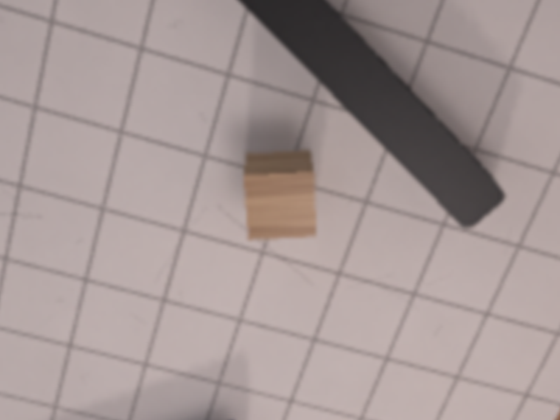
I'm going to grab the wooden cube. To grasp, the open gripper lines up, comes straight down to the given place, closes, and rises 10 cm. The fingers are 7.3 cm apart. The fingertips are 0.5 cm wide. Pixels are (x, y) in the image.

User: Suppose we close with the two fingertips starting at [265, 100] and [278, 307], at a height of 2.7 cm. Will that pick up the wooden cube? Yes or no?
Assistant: No
